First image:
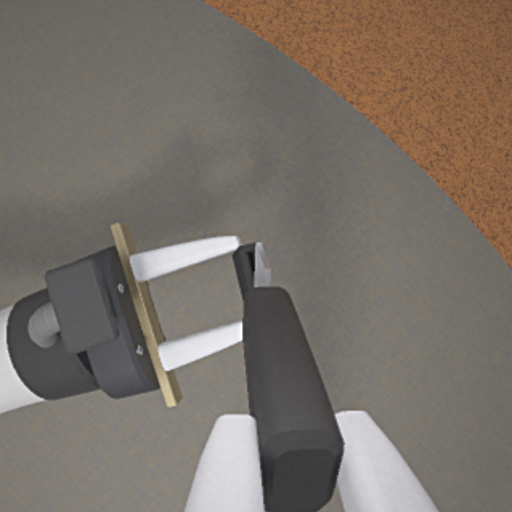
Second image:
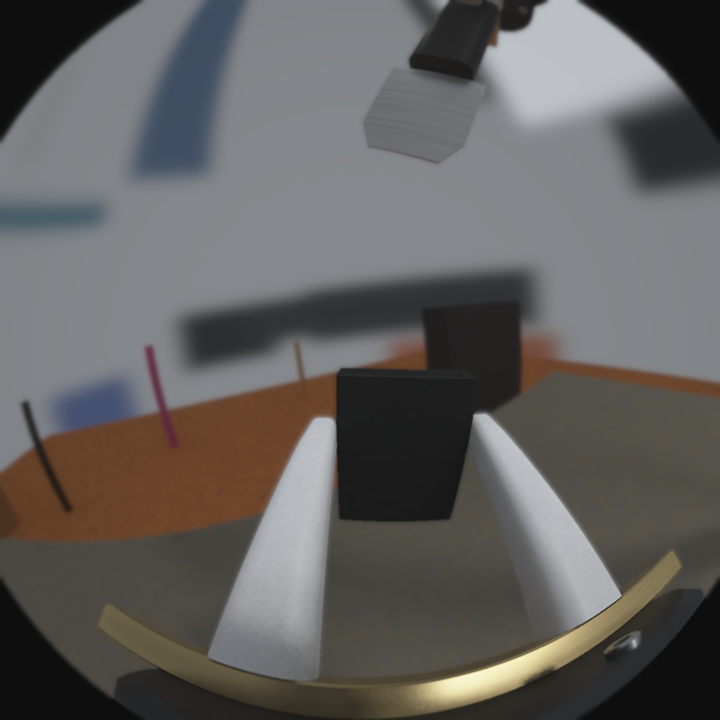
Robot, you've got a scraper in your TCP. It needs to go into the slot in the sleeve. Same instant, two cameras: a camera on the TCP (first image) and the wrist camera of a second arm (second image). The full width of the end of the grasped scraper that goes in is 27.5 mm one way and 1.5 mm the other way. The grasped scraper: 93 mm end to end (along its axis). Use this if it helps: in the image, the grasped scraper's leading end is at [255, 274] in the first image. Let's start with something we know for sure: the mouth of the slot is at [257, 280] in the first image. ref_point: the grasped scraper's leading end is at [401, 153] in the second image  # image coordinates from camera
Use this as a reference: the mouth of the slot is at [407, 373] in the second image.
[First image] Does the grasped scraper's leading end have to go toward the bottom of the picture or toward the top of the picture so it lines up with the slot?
down
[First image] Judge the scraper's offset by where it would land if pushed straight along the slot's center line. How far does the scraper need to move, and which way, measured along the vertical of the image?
0.8 mm toward the bottom
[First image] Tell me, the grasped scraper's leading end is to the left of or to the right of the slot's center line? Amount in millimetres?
7.8 mm left
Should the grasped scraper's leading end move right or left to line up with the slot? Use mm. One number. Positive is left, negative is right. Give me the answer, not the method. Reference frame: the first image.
-7.8
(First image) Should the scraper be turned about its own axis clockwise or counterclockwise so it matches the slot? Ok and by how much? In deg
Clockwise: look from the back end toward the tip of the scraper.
12.8 degrees counterclockwise
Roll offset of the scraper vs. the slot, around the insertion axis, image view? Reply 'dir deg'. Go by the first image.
cw 12.8
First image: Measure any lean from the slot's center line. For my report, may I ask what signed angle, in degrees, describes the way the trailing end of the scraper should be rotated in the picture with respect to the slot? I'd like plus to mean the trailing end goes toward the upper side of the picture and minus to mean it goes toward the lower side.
+21.6°
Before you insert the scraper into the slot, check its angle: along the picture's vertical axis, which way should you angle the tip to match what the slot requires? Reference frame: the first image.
Down
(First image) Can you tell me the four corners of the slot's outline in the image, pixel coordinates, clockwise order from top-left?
[247, 251], [252, 250], [266, 308], [261, 310]
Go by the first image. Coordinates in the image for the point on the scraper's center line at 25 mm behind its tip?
[262, 303]
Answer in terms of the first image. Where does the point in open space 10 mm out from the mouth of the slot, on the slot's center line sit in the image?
[260, 279]
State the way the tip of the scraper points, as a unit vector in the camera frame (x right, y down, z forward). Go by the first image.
[0.03, -0.44, 0.90]
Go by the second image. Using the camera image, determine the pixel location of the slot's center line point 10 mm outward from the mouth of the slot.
[409, 334]
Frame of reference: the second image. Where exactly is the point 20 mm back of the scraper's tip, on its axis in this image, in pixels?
[425, 102]
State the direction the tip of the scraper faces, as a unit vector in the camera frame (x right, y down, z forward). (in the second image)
[-0.36, 0.88, 0.31]
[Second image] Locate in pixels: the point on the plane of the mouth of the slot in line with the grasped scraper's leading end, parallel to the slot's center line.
[400, 380]
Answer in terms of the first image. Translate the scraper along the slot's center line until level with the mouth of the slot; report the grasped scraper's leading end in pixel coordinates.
[241, 278]
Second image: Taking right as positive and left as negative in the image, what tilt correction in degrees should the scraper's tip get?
21.2°
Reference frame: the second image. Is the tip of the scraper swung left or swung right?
It's swung left.
